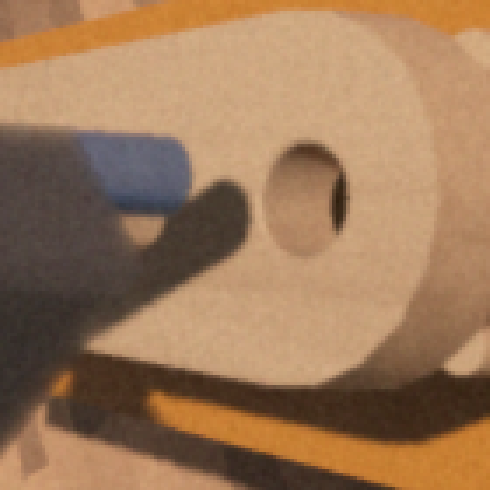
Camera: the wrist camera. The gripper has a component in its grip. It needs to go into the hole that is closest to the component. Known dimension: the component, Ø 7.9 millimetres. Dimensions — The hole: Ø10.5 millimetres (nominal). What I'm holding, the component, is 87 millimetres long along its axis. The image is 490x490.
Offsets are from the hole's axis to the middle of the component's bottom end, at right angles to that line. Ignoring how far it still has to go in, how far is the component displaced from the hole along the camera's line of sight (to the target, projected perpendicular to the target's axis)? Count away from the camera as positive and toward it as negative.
+3.2 mm

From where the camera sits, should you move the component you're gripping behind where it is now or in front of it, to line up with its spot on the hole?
In front

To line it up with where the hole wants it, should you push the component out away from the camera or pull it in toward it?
Pull in

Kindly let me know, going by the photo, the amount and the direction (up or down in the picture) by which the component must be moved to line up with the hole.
Down, 1.2 mm

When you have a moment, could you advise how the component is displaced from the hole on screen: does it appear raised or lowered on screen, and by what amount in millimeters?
Raised, 1.2 mm
